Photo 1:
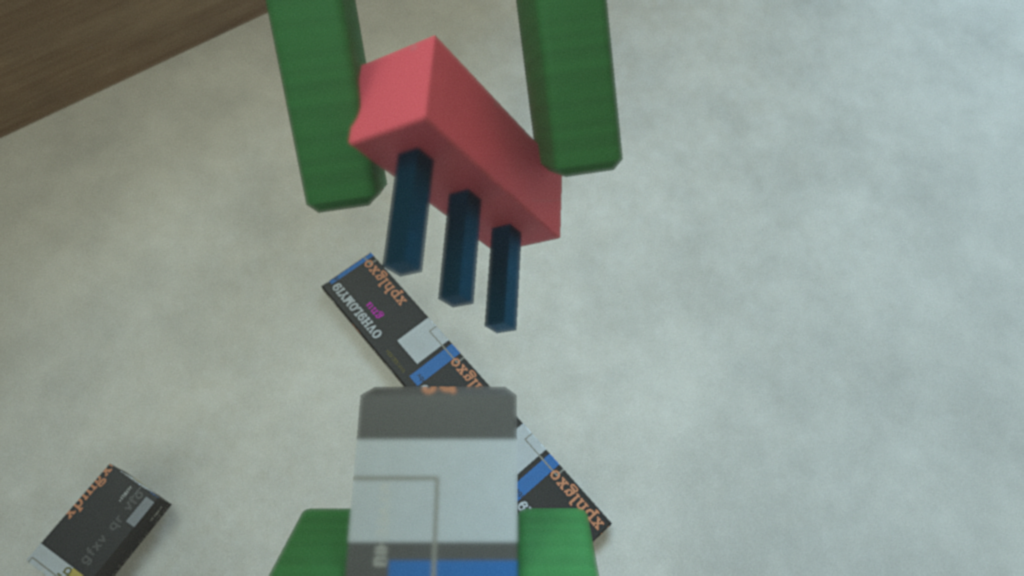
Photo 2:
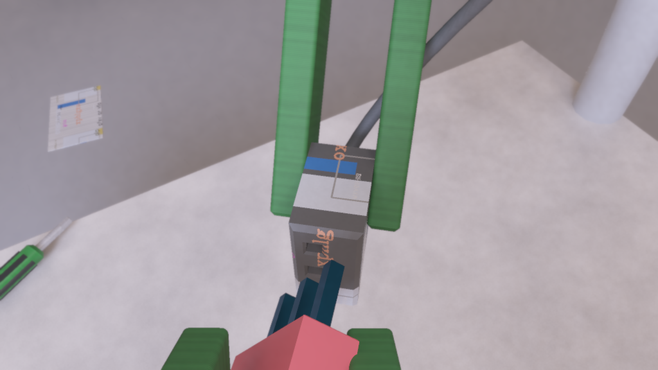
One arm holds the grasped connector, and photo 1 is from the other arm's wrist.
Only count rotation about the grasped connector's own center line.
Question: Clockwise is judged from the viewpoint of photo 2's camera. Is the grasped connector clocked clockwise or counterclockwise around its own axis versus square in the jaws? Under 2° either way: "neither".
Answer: Clockwise

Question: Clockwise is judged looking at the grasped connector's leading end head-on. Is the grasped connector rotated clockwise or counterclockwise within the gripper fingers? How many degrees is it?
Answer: 31° counterclockwise
